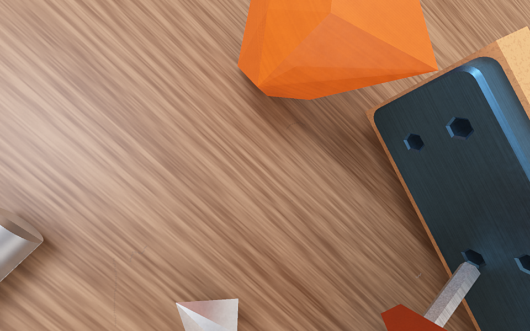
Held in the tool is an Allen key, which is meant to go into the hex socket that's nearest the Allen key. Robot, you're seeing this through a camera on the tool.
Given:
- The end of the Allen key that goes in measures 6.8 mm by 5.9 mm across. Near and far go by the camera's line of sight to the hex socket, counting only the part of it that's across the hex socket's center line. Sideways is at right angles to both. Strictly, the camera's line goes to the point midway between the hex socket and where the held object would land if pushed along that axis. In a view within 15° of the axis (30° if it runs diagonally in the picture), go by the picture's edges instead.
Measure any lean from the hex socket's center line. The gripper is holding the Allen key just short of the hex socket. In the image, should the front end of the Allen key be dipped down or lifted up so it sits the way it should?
down

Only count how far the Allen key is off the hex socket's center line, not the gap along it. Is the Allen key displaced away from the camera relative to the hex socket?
Yes

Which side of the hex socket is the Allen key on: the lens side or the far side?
the far side

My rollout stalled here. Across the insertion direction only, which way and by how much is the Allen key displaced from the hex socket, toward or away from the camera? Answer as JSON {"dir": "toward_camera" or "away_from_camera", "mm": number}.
{"dir": "away_from_camera", "mm": 3}

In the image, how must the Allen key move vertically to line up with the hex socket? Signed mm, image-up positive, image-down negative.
+2 mm
